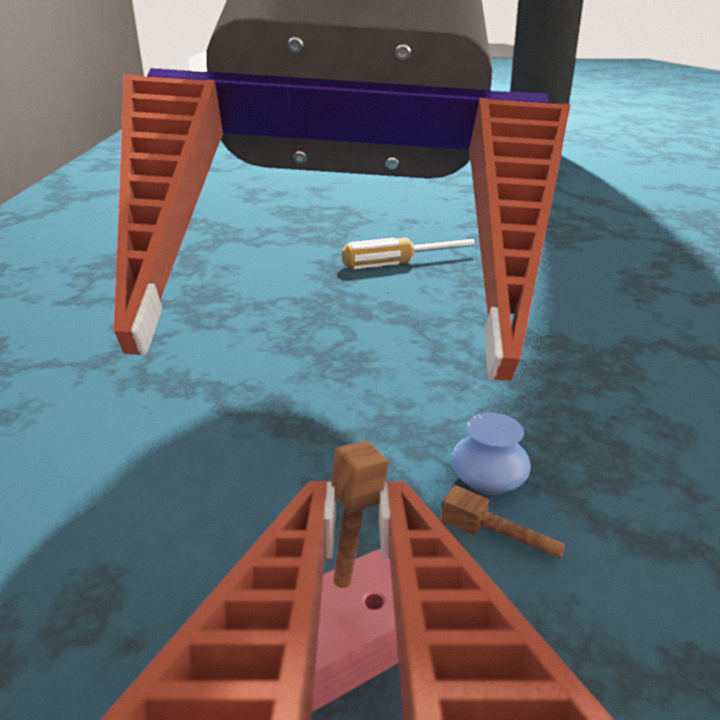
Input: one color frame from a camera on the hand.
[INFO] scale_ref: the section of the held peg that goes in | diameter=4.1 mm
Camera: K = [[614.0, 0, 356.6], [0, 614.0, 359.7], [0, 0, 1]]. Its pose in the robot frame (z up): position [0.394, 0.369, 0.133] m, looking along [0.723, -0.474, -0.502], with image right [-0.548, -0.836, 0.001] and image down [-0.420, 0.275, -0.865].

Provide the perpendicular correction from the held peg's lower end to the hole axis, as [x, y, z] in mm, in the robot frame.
[-3.9, -6.2, 0.0]
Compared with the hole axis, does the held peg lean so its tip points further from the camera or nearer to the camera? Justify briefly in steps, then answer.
If it were straight, the held peg would be seen about 40° from end-on
It's seen about 45° from end-on
Its back end leans 45 - 40 = 5° further from the camera, so its tip points nearer to the camera
Final answer: nearer
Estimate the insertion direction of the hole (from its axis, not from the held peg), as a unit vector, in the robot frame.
[0.00, 0.00, -1.00]
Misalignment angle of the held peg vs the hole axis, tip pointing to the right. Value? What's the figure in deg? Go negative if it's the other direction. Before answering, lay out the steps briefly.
Tip at (342, 581)
30 mm back along its center line: (359, 472)
If it were straight, that would be at (340, 479)
The difference has a component of 18.9 px to the right
At about 4.91 px/mm, that's 18.9 / 4.91 = 3.8 mm
Its back end leans asin(3.8 / 30) = 7° that way, so its tip points to the left
Final answer: -7
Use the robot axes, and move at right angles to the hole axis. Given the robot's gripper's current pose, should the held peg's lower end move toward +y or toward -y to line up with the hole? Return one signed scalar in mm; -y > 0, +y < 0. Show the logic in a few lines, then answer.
Move to the right ≈ 7.3 mm, along [-0.55, -0.83, 0.00]
Move further from the camera ≈ 0.1 mm, along [0.83, -0.55, 0.00]
y: 7.3 × -0.83 + 0.1 × -0.55 = -6.1 mm
Final answer: 6.1
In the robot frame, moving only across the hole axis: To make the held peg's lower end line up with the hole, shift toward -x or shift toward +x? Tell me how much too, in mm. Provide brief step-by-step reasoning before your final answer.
Move to the right ≈ 7.3 mm, along [-0.55, -0.83, 0.00]
Move further from the camera ≈ 0.1 mm, along [0.83, -0.55, 0.00]
x: 7.3 × -0.55 + 0.1 × 0.83 = -3.9 mm
Final answer: 3.9 mm -x
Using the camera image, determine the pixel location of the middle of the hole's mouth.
(374, 600)
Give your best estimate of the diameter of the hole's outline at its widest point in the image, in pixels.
19
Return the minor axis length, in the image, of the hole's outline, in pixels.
16
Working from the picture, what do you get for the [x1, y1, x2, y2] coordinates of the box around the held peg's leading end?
[333, 574, 351, 588]
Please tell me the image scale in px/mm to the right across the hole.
4.3
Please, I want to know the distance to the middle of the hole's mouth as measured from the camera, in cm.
15.3 cm
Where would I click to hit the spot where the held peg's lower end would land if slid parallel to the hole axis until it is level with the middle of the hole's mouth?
(342, 600)
